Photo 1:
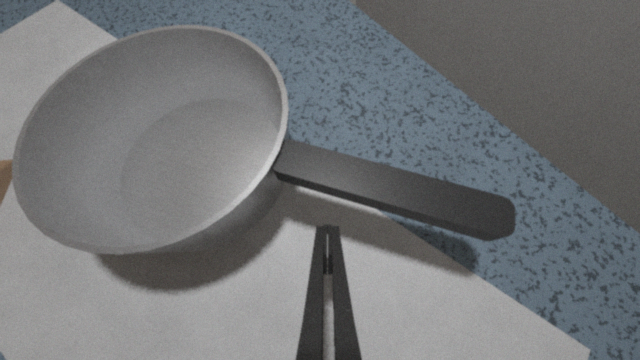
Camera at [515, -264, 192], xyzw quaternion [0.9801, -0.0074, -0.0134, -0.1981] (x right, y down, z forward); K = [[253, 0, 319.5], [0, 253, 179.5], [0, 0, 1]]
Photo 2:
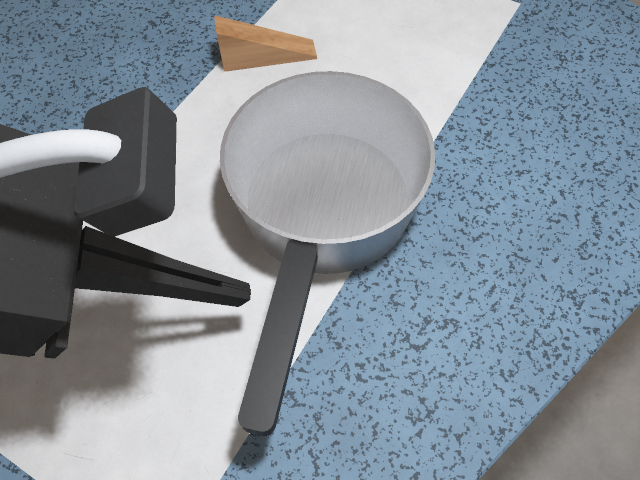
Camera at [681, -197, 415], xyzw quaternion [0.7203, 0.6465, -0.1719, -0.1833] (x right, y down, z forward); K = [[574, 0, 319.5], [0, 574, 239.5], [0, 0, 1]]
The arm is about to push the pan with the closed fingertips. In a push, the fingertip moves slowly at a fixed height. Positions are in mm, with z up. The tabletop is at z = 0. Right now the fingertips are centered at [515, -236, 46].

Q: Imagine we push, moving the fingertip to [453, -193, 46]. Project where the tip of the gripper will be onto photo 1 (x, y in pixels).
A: [230, 169]

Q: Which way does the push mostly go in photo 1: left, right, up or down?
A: left

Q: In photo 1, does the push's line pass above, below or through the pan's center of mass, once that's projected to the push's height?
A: Through it

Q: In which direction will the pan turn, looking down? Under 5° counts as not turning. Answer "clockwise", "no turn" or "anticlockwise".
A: no turn

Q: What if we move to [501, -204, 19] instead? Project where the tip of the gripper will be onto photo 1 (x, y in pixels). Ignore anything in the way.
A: [307, 197]

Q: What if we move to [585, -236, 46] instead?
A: [450, 232]
